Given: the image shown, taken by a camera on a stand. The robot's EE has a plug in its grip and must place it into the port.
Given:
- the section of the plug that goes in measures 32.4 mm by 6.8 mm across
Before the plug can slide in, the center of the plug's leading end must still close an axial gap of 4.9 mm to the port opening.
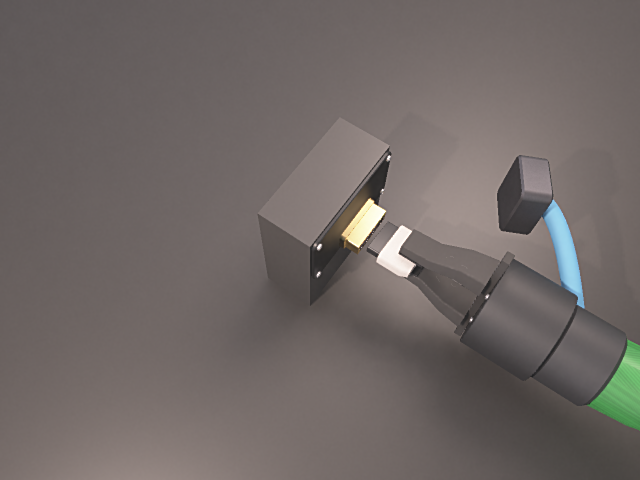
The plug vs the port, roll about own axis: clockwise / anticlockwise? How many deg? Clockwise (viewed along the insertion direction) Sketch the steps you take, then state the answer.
Across its leading end, its midline runs from (366, 249) to (387, 223)
Matched to the port, that would run from (366, 251) to (388, 220)
So it's rolled about 12° clockwise
Answer: clockwise, 12°
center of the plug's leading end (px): (377, 236)
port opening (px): (371, 232)
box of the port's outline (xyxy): [359, 215, 383, 250]
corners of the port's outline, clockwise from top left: (383, 215), (382, 219), (359, 250), (360, 246)
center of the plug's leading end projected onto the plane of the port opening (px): (372, 232)
